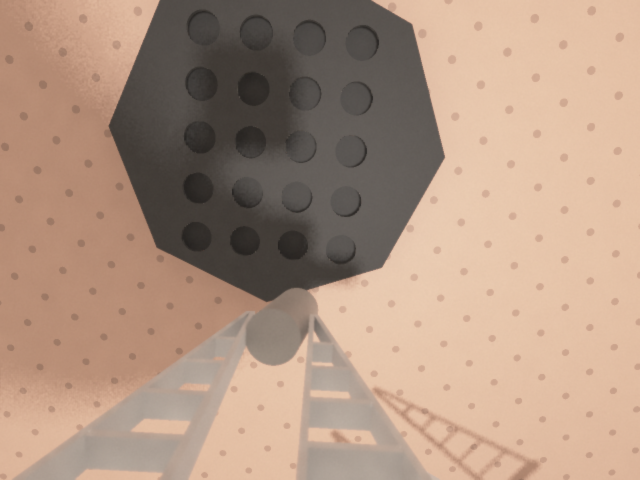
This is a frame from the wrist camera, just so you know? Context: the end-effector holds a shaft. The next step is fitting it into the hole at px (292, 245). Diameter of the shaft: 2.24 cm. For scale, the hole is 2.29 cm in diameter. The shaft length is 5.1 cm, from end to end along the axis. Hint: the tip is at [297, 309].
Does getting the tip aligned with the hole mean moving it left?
Yes
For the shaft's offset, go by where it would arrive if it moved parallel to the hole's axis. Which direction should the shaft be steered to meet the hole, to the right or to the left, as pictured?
It should be steered to the left.
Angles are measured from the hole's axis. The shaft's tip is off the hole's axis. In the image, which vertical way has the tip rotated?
Down
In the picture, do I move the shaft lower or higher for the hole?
Move it higher in the picture.
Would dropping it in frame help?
No
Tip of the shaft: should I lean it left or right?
Left.
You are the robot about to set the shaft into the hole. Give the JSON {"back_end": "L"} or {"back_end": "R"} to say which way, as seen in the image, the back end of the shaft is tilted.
{"back_end": "L"}
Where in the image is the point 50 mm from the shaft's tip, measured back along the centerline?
[272, 336]
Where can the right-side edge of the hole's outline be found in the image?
[308, 245]
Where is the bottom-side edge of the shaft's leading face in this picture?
[296, 330]
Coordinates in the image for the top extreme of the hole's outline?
[292, 230]
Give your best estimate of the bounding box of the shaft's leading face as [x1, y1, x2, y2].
[276, 288, 318, 330]
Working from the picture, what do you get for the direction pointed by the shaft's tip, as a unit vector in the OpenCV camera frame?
[0.13, -0.03, 0.99]
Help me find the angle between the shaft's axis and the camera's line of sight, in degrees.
16 degrees
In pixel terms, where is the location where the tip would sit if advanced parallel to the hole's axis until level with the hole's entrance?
[304, 265]
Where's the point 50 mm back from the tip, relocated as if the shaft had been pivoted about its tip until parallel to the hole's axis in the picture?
[288, 355]
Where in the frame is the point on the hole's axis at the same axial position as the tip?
[279, 280]
